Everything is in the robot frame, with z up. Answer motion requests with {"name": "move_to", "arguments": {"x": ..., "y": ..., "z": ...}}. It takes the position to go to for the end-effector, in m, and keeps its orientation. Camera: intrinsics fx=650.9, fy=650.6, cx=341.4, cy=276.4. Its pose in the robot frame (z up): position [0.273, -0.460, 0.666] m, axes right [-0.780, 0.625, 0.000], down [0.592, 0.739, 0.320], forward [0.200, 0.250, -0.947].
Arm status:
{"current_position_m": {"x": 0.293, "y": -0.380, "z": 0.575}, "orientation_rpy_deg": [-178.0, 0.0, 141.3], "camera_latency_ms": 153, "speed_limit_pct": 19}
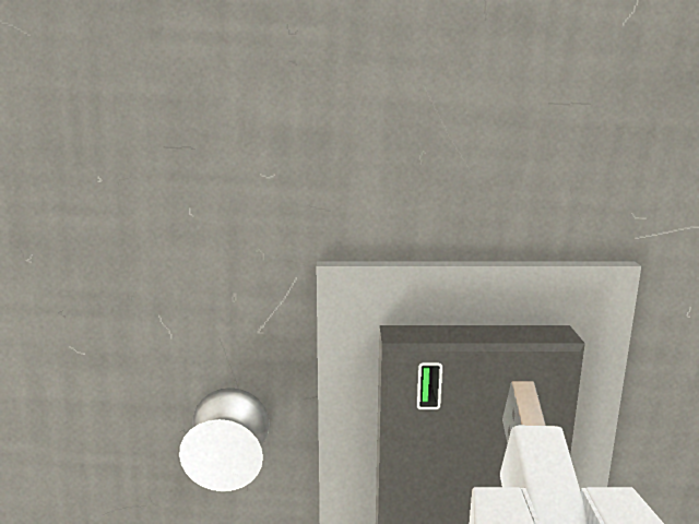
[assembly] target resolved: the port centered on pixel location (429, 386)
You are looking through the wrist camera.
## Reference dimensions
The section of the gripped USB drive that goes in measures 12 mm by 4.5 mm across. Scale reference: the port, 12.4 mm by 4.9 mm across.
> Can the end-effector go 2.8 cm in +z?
{"name": "move_to", "arguments": {"x": 0.293, "y": -0.380, "z": 0.603}}
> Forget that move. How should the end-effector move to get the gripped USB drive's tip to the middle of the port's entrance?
{"name": "move_to", "arguments": {"x": 0.313, "y": -0.375, "z": 0.538}}
